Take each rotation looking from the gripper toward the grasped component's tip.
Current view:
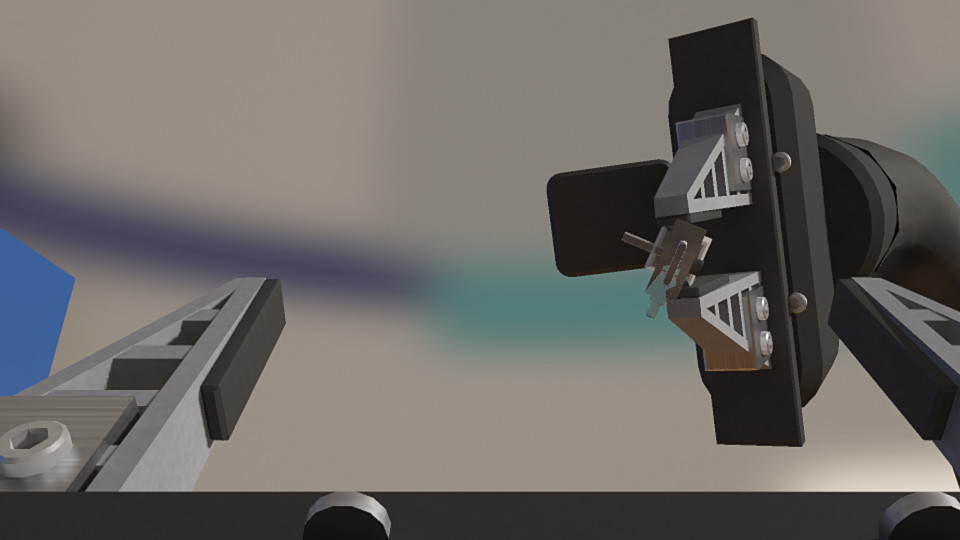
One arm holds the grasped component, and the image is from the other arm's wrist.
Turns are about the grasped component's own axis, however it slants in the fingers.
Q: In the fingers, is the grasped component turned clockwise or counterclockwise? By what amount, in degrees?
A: 29.9 deg counterclockwise
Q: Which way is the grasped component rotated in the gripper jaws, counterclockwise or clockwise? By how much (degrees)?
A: 29.9 deg counterclockwise
